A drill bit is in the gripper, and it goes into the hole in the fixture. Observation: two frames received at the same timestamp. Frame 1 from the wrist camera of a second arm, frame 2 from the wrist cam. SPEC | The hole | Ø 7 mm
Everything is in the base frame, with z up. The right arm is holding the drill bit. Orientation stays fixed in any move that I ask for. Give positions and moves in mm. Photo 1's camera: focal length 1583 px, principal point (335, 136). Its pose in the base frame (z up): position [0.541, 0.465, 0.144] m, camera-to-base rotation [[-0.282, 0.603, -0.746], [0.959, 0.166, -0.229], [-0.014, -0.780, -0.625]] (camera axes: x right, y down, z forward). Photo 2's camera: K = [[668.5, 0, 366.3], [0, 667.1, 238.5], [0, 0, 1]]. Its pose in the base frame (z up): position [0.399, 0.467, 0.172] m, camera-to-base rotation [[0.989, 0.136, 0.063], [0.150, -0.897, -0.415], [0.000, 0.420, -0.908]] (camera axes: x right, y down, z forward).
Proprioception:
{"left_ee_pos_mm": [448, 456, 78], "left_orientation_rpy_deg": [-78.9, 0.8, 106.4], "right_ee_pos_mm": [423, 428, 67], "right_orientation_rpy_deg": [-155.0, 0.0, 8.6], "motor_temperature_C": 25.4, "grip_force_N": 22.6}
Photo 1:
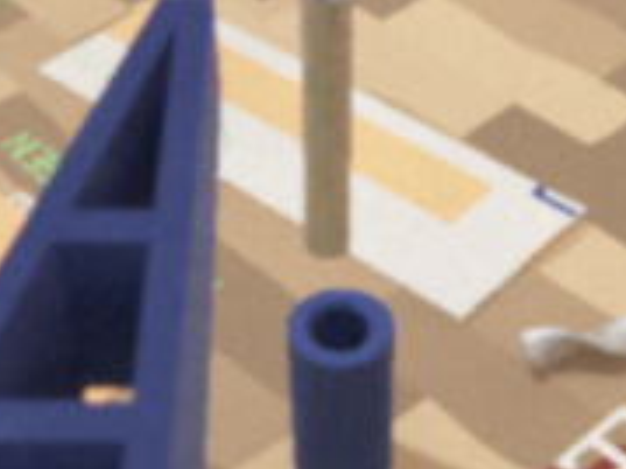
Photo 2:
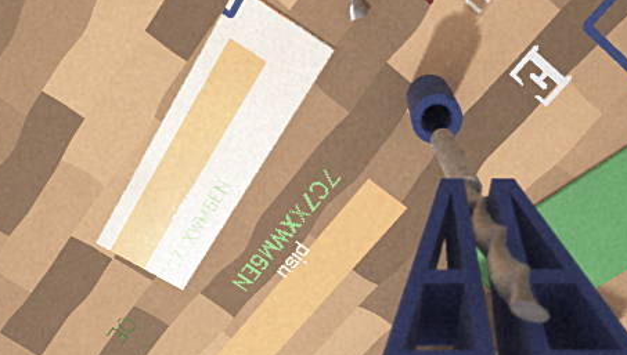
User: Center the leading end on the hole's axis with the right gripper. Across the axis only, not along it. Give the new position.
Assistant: [423, 429, 67]
